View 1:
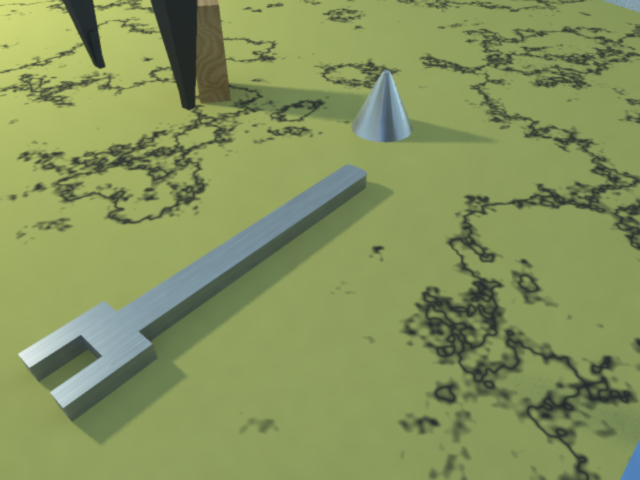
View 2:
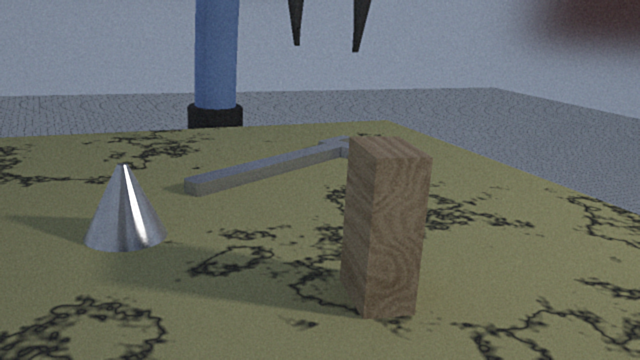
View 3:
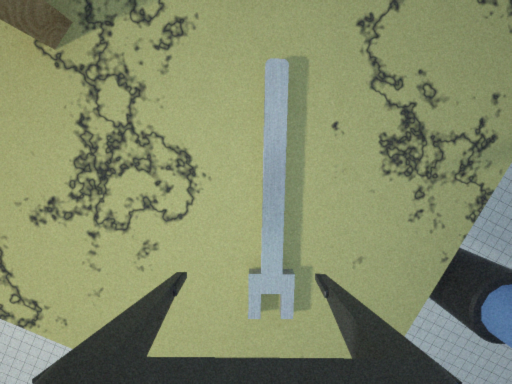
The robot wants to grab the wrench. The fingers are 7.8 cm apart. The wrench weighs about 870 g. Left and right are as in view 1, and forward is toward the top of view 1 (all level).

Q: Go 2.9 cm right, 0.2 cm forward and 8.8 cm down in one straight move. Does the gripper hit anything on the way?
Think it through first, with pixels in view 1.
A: Path of the gripper's tip: (141, 86) to (216, 212)
Height above the table: 13.9 cm to 5.1 cm
Nothing is in the way.
Answer: No
